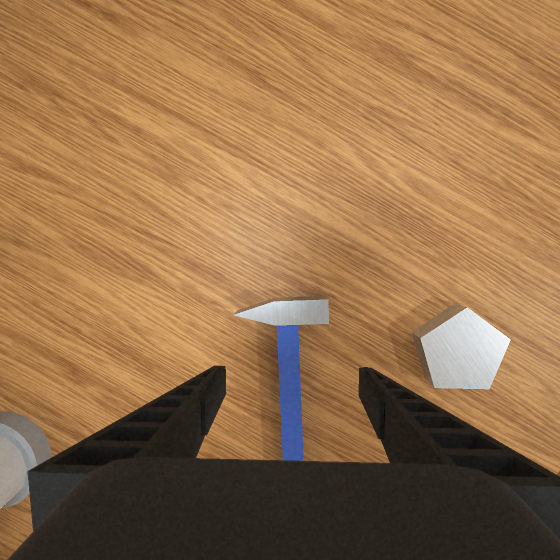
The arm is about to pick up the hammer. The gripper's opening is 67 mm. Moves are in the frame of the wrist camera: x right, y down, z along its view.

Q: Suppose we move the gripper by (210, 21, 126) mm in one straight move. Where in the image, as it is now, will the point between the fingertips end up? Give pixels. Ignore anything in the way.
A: (511, 356)

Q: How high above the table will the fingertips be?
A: -5 mm

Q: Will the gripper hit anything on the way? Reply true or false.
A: true

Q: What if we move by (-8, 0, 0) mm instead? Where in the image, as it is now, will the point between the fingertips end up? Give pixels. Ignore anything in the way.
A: (276, 380)

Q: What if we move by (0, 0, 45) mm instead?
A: (289, 357)

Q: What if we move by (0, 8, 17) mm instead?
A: (290, 384)

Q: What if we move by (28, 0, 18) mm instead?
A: (339, 369)

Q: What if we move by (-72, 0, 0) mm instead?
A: (148, 380)

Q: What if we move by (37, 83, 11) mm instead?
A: (358, 525)

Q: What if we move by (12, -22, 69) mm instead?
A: (304, 319)

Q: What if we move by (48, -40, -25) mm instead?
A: (408, 306)
